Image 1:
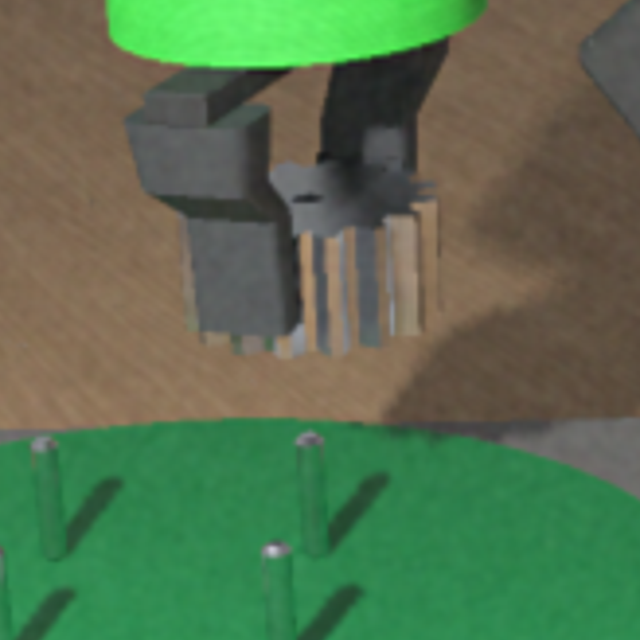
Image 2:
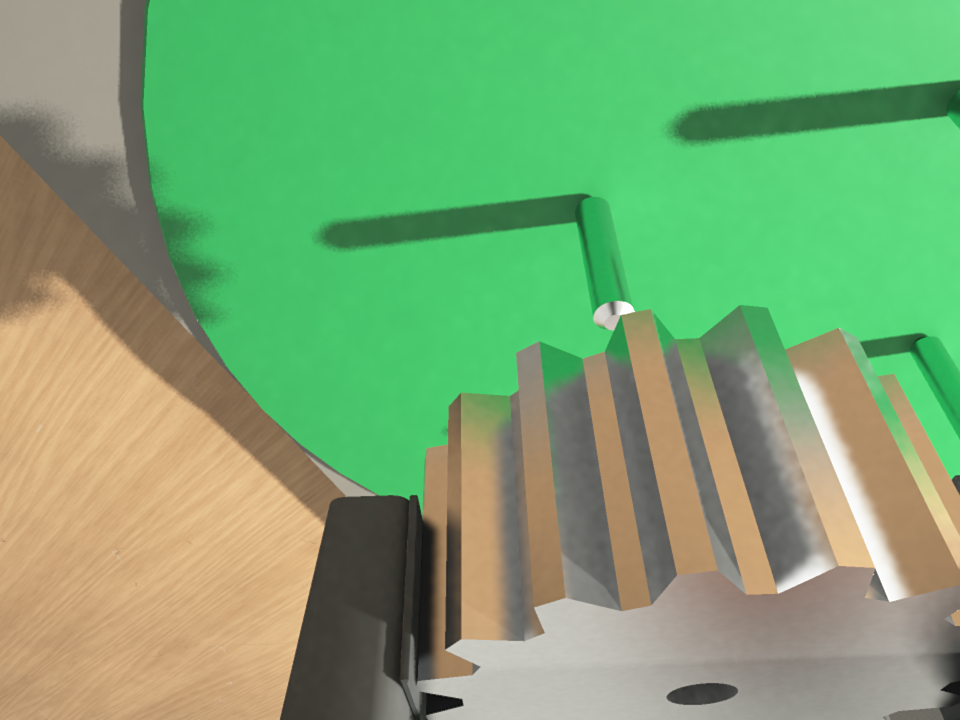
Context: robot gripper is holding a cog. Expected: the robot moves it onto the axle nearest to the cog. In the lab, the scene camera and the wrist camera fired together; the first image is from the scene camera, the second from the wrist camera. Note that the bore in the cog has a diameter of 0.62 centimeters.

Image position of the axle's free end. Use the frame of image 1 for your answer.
(309, 434)
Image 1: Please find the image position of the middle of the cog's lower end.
(313, 314)
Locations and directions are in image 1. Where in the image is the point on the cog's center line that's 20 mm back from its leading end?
(308, 215)
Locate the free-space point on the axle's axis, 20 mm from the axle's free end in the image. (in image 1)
(303, 339)
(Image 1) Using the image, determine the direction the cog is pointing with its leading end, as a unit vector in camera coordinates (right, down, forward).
[0.09, 0.88, 0.46]
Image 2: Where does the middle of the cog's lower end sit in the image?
(654, 470)
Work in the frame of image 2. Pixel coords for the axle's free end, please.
(615, 322)
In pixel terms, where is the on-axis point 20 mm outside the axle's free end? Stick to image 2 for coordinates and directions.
(639, 442)
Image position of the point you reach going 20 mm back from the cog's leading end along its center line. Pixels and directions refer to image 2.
(693, 655)
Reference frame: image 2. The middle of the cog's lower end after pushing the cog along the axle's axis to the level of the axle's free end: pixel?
(619, 309)
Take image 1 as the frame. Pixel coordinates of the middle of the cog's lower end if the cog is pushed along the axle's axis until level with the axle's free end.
(320, 436)
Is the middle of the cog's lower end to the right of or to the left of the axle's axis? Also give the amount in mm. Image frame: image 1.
Right, 2.2 mm
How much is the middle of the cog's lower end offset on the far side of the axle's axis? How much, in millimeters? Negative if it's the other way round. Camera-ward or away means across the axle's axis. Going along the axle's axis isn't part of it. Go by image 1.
-1.4
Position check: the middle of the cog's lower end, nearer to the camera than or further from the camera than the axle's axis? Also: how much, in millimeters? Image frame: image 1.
Nearer, 1.4 mm
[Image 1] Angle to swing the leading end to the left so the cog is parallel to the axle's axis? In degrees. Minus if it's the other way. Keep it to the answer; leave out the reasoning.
0
